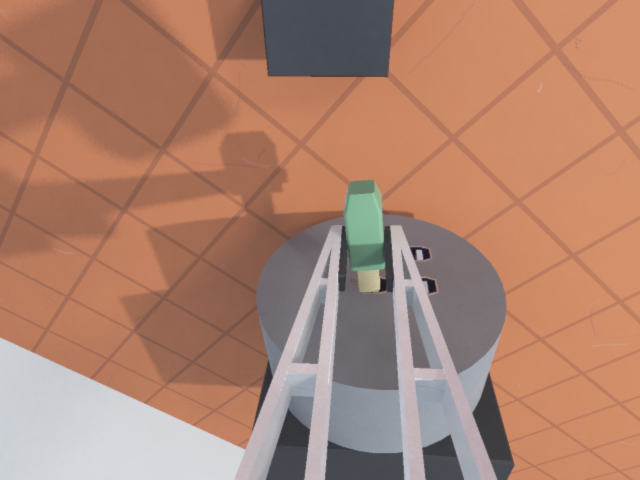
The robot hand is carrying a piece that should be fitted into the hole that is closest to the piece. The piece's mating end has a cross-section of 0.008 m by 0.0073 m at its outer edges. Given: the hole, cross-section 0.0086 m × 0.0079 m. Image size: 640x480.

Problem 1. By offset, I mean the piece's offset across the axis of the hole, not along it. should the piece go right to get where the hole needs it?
yes
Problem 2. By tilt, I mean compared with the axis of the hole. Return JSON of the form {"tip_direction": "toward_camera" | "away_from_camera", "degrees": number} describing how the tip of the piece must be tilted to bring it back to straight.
{"tip_direction": "away_from_camera", "degrees": 3.0}
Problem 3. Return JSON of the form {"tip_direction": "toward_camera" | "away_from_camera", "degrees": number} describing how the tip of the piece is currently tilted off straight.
{"tip_direction": "toward_camera", "degrees": 3.0}
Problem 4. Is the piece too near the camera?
Yes
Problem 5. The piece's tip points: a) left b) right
b
